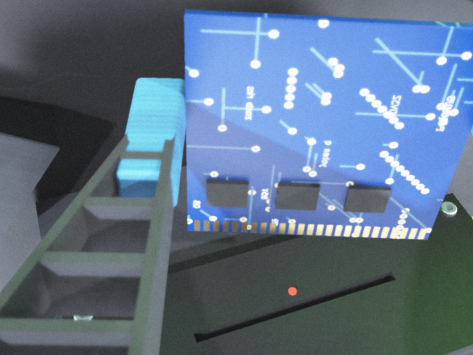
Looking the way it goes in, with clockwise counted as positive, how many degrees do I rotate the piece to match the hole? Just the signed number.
-20
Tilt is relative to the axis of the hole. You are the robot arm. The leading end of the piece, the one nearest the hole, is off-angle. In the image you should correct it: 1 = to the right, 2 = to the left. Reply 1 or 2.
1
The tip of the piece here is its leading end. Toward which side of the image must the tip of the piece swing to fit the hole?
Right
